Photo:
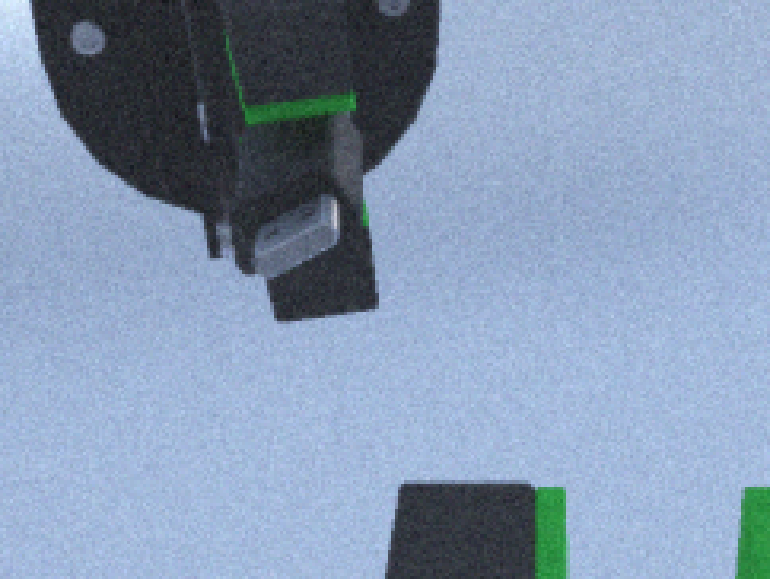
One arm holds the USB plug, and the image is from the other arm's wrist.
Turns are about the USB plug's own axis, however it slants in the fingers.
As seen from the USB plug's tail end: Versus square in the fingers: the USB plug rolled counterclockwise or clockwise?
clockwise
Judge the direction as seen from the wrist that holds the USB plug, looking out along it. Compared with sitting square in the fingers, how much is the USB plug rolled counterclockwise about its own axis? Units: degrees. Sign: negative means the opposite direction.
-23
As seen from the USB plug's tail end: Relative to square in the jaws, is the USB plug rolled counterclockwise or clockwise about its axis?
clockwise
